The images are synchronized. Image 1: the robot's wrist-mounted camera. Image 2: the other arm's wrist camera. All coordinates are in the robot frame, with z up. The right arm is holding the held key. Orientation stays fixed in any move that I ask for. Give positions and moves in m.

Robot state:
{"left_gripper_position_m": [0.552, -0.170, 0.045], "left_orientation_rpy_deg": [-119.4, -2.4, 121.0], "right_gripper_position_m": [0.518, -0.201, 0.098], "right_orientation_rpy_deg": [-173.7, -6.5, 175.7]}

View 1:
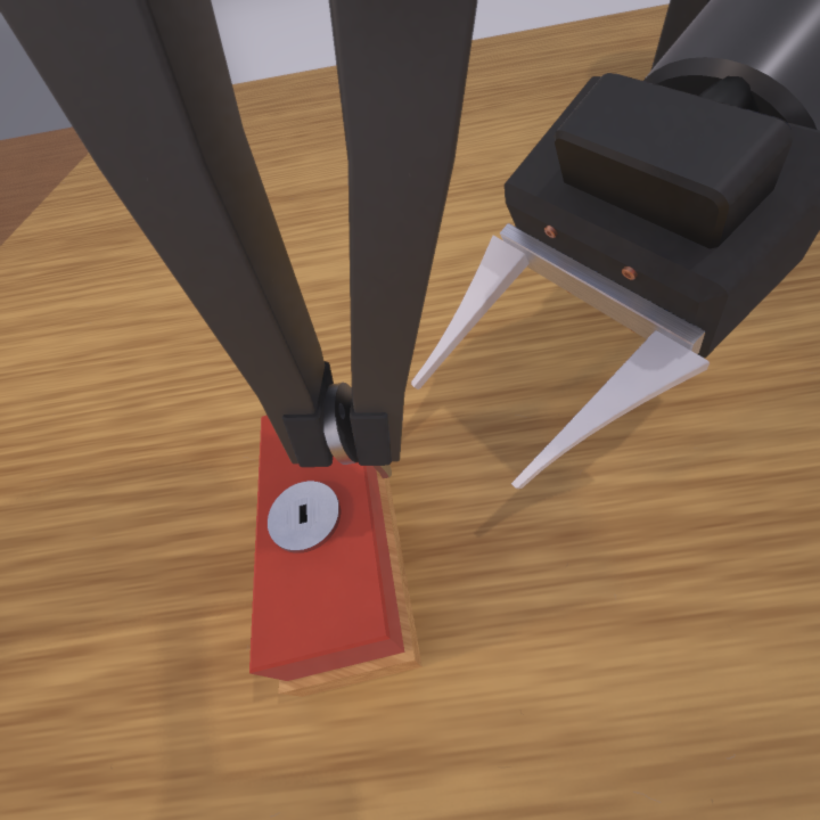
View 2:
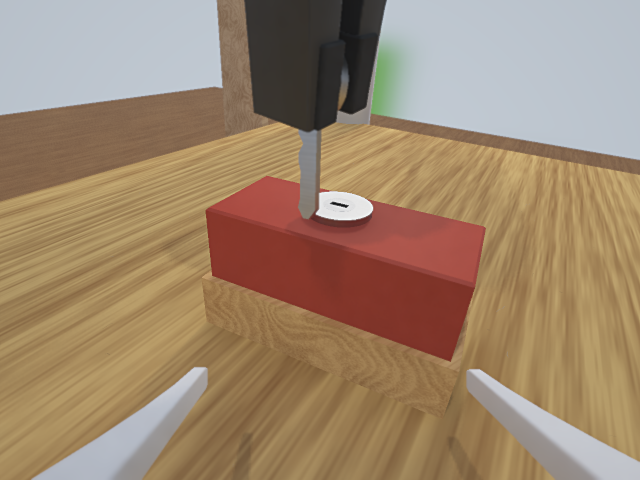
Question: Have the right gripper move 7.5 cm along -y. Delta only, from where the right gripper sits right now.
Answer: [0.000, -0.075, 0.000]
